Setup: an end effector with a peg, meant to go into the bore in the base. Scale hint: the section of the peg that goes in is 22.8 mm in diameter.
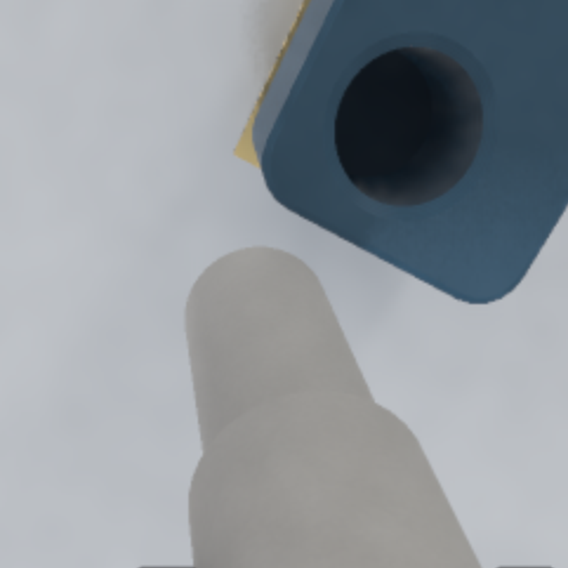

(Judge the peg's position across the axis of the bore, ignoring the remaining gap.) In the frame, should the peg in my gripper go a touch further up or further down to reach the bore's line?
up
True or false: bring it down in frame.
False
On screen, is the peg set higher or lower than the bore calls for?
lower
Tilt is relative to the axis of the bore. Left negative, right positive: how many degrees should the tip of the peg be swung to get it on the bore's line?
5°
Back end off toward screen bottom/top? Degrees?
Toward screen bottom, 9°
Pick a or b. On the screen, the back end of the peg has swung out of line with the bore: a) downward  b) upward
a
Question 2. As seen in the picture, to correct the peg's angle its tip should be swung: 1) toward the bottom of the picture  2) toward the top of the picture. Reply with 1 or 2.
1
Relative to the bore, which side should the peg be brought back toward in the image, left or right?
Right
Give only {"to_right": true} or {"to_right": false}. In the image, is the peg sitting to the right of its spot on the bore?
{"to_right": false}
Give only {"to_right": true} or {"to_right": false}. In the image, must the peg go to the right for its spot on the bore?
{"to_right": true}
